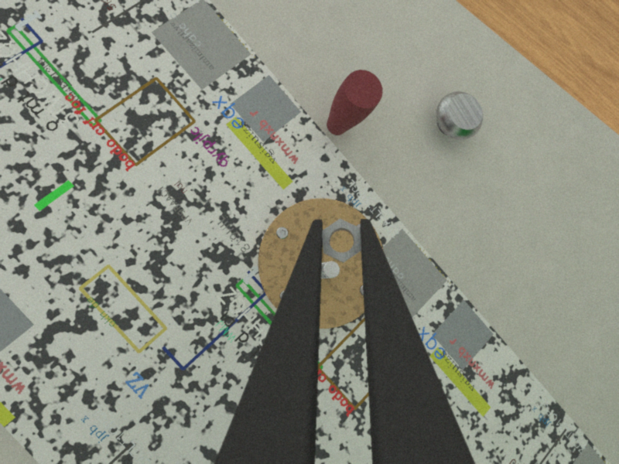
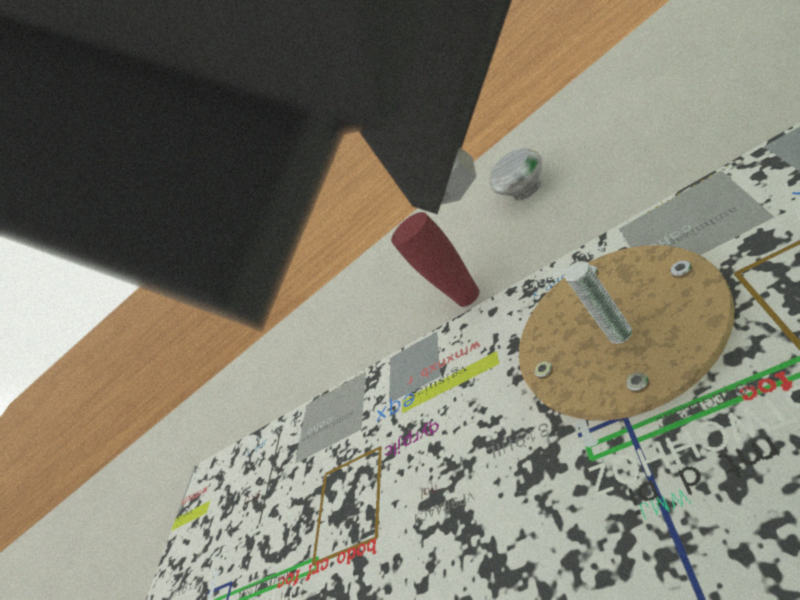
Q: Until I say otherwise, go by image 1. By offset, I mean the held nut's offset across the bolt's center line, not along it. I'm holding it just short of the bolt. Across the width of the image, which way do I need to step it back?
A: To the right.
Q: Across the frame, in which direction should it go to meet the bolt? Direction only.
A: right
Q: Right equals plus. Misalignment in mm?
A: -8.7 mm
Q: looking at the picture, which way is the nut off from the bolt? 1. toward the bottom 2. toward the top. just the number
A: 2
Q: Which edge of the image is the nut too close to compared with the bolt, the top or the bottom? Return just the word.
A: top
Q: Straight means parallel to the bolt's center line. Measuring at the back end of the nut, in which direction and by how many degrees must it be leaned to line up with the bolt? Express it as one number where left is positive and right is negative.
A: -17°
